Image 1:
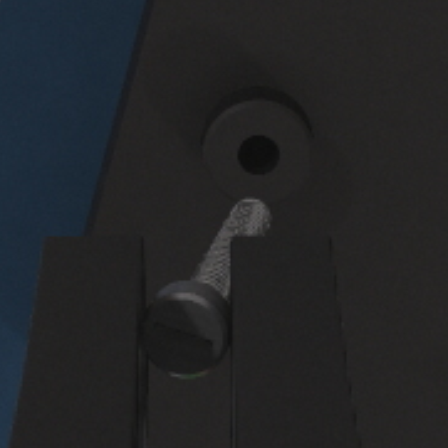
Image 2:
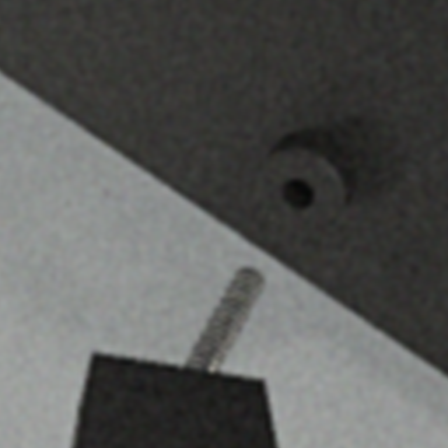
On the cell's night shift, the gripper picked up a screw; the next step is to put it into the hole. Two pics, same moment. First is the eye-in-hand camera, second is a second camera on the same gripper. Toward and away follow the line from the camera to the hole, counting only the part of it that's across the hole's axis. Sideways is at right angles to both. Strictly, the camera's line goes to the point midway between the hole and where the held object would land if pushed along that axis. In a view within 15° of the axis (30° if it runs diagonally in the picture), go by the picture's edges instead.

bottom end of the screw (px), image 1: [251, 216]
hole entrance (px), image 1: [258, 155]
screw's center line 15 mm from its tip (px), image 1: [212, 284]
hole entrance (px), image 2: [298, 193]
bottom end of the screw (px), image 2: [251, 277]
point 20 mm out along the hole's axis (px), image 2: [229, 300]
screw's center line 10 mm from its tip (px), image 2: [208, 353]
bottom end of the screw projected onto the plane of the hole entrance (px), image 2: [299, 202]
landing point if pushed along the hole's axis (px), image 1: [248, 159]

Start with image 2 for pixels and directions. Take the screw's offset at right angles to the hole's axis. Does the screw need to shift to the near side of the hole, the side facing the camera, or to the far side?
near

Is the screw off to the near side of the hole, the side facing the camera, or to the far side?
far

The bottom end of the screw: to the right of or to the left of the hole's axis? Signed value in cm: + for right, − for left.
+0.1

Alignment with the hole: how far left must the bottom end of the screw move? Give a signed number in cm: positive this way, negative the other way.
+0.1

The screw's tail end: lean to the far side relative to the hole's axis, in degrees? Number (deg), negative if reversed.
+11

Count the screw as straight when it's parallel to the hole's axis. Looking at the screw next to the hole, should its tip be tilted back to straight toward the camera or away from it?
Its tip should be tilted back away from the camera.
